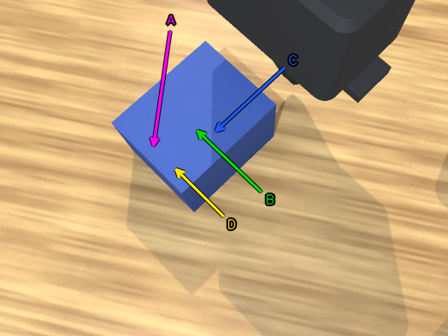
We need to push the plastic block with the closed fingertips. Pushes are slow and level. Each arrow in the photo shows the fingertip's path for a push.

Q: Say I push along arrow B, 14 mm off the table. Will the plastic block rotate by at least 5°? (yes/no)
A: no
